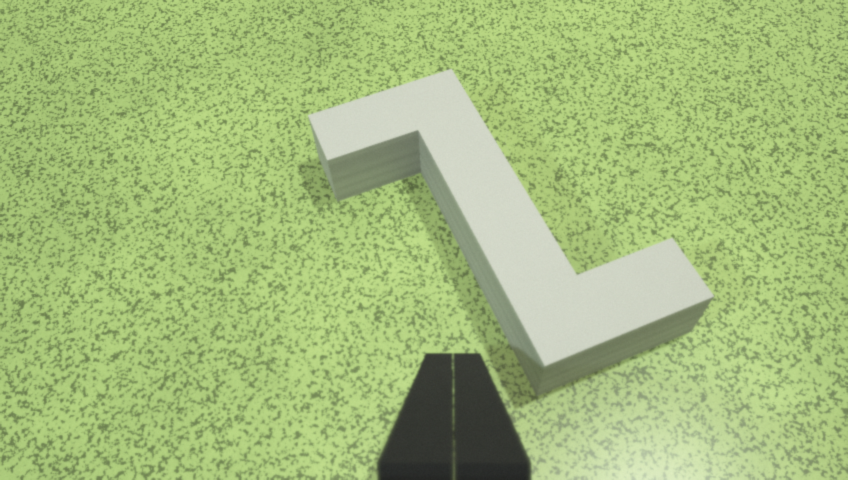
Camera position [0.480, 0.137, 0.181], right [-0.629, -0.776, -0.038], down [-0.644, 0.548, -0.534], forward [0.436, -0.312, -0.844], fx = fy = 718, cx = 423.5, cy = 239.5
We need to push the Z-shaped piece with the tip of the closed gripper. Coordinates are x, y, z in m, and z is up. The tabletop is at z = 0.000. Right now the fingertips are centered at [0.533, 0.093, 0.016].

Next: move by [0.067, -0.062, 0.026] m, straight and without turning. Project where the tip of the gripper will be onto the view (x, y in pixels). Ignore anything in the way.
[468, 22]

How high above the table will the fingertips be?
0.042 m

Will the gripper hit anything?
No.

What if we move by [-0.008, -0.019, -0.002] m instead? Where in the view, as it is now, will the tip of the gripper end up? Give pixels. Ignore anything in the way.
[532, 343]

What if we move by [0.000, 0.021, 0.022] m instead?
[376, 380]

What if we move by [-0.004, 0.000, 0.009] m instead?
[464, 359]

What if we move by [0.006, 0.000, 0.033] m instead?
[434, 279]
